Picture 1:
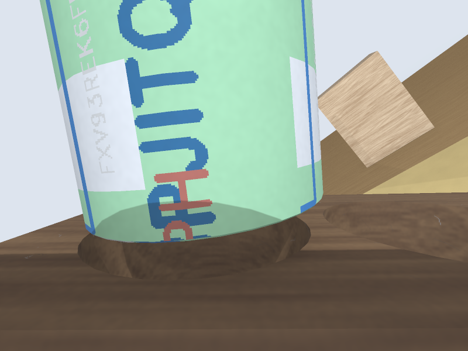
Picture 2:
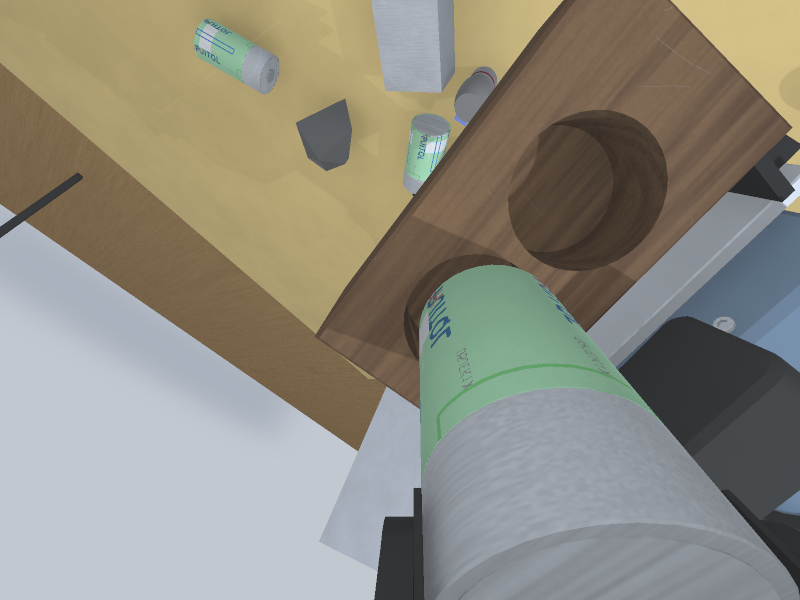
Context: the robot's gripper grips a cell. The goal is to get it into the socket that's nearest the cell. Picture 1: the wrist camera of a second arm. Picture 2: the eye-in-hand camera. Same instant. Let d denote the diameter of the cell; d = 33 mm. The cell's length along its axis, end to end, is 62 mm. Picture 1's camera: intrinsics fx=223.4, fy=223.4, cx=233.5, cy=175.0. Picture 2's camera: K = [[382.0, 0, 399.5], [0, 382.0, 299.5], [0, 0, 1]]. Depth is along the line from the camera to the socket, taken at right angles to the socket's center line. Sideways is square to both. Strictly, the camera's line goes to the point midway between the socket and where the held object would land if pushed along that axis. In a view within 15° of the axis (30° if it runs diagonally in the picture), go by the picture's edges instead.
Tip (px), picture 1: [210, 198]
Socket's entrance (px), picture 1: [202, 224]
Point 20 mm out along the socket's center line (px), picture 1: [198, 104]
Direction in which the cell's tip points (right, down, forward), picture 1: [0.11, 0.99, 0.13]
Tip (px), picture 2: [488, 330]
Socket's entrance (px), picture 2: [472, 322]
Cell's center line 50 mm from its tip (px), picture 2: [562, 531]
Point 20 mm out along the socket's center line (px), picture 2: [487, 358]
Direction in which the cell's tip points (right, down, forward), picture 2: [0.04, -0.40, 0.92]
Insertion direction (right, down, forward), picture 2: [0.04, -0.30, 0.95]
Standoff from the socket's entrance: 4.9 mm
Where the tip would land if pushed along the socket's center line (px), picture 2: [484, 322]
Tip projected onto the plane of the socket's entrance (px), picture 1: [211, 228]

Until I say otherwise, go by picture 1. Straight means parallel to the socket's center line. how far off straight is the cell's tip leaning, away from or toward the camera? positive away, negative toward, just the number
+3°

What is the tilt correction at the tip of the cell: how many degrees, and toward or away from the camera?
3° toward the camera

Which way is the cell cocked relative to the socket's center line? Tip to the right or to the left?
Right

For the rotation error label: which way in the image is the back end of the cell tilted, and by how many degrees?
Left, 5°

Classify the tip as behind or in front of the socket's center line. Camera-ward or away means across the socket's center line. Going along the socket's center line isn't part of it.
In front
